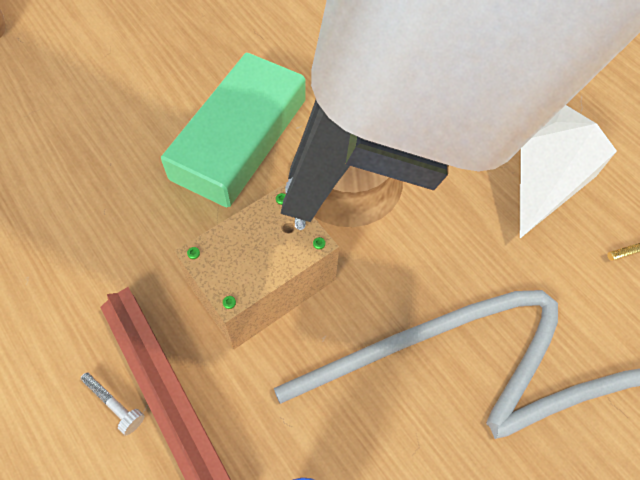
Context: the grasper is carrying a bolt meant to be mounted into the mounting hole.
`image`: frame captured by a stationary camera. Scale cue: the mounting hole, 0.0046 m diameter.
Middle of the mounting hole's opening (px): [288, 227]
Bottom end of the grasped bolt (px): [300, 225]
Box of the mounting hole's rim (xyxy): [282, 222, 294, 232]
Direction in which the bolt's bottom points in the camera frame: [-0.01, 0.44, 0.90]

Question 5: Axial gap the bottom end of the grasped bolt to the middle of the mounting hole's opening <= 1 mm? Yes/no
Yes
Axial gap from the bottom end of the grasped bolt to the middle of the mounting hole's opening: 0.2 mm
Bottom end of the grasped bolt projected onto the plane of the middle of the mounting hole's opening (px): [300, 225]
